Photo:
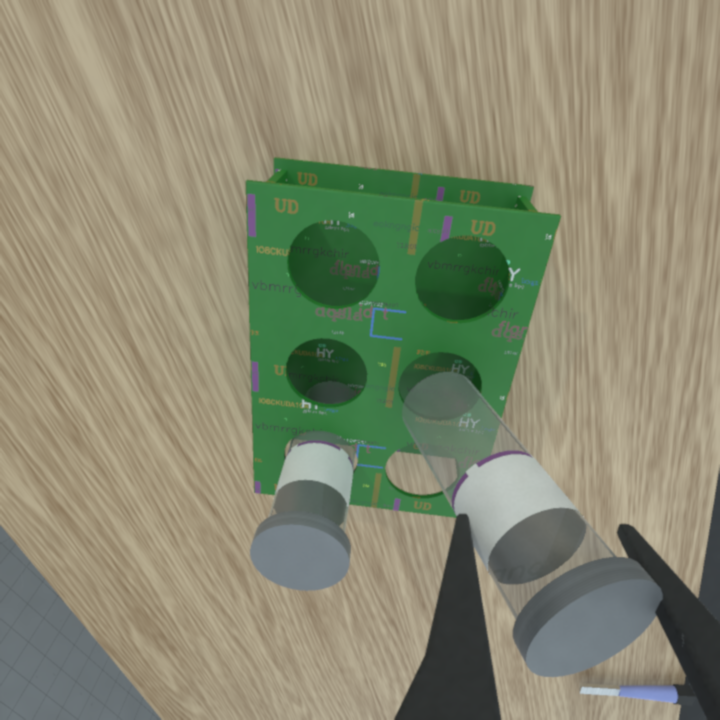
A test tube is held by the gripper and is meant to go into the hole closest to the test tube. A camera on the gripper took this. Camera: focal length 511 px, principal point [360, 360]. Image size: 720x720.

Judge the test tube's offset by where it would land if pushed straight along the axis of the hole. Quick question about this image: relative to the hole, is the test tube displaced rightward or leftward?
It's displaced leftward.
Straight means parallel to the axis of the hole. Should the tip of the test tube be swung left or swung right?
It should be swung right.
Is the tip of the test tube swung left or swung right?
It's swung left.
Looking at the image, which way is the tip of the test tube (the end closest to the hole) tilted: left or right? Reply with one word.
left
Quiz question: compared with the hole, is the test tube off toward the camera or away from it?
Away from it
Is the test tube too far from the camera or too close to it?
Too far from the camera, by 1.8 mm.
